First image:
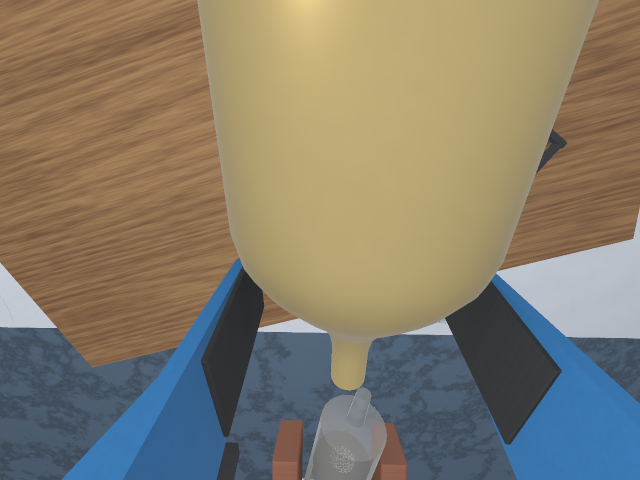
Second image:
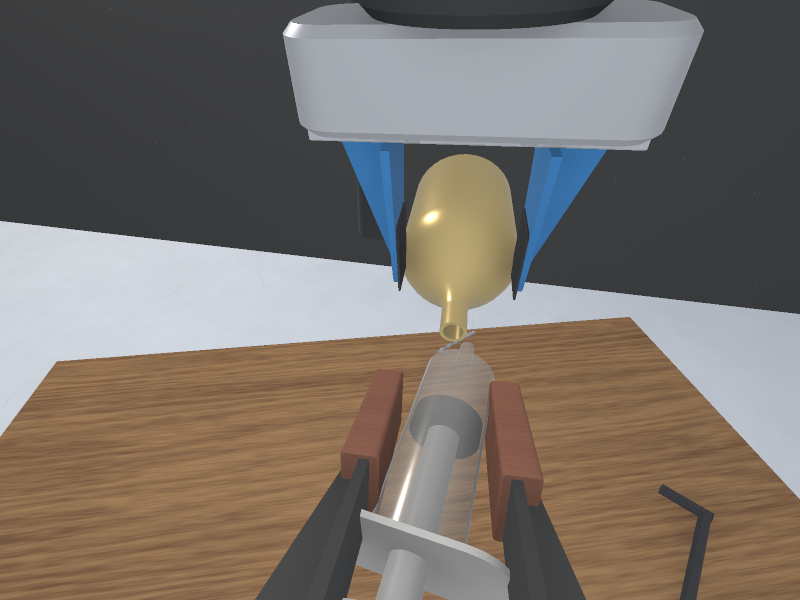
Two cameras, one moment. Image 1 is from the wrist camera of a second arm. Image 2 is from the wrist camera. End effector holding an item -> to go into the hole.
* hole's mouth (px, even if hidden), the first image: (347, 374)
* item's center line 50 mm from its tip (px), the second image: (434, 468)
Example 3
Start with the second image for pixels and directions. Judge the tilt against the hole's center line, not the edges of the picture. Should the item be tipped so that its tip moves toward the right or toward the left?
Its tip should move toward the left.
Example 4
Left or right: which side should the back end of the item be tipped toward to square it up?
Right
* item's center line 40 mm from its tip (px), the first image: (338, 469)
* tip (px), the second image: (467, 347)
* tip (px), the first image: (364, 393)
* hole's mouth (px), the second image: (453, 332)
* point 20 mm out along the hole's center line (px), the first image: (344, 414)
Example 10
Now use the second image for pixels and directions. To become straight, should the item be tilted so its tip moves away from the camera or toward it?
It should be tilted so its tip moves toward the camera.
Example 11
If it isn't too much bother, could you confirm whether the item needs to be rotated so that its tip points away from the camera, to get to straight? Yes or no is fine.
No
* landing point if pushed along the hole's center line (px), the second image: (468, 332)
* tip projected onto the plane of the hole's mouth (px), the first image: (366, 377)
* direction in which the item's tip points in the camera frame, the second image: [0.31, -0.54, 0.79]
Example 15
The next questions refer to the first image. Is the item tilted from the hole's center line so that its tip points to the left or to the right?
right
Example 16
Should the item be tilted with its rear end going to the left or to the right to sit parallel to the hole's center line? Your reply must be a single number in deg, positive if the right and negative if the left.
8
